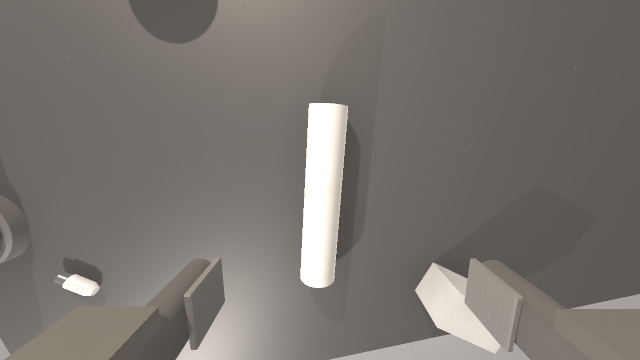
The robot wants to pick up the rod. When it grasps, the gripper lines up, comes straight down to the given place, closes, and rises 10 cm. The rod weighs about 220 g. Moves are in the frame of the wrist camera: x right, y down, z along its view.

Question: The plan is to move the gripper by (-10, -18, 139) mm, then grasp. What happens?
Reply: It slips out of the fingers as they lift.

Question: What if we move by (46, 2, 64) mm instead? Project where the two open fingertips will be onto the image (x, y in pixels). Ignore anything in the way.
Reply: (326, 244) and (474, 244)

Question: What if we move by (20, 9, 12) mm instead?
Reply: (275, 286) and (492, 287)

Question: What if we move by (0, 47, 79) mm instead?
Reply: (266, 297) and (401, 297)

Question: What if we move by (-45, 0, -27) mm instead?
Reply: (45, 315) and (376, 317)

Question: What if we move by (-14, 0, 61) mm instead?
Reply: (239, 241) and (390, 242)

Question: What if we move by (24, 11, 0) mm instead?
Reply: (279, 306) and (522, 307)

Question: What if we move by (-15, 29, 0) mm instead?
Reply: (187, 348) and (430, 349)

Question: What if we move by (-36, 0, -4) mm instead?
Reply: (132, 283) and (385, 284)
